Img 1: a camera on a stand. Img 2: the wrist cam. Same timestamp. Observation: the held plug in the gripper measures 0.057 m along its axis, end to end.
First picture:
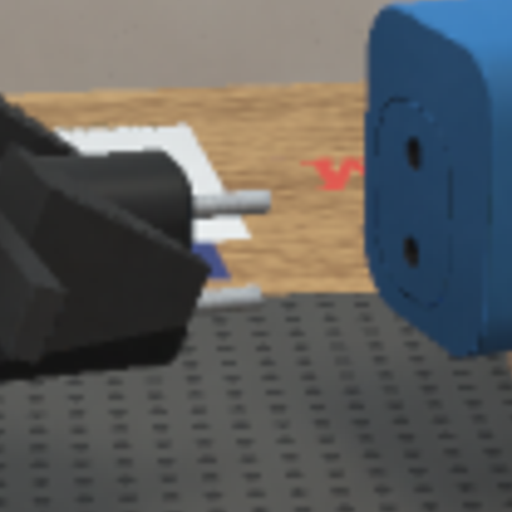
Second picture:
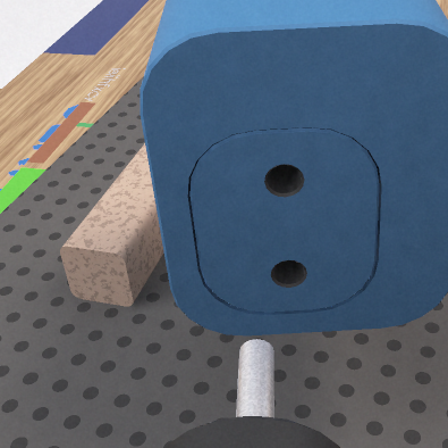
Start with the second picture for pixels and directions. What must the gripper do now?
Tilt the held plug's rear end 3° away from the camera, pivoting on its leading end. Turn it 5° counterclockwise, as seen from its rear end. Move the held plug 5.4 mm right and 7.4 mm toward the camera. Then guide it straight in.
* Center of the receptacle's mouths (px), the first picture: (412, 203)
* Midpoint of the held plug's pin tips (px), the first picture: (264, 249)
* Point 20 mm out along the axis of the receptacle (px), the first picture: (313, 216)
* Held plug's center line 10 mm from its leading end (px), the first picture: (212, 254)
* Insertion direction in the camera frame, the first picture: [0.87, -0.20, 0.45]
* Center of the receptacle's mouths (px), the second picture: (286, 229)
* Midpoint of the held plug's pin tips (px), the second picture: (255, 400)
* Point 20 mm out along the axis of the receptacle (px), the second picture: (292, 320)
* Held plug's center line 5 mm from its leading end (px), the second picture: (254, 431)
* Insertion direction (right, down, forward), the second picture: [-0.04, -0.55, 0.84]
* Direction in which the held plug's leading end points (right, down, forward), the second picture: [-0.02, -0.51, 0.86]
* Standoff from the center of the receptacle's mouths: 27.2 mm
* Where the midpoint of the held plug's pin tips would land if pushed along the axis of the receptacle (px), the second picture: (255, 265)
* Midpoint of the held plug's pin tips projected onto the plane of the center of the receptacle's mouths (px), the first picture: (397, 230)
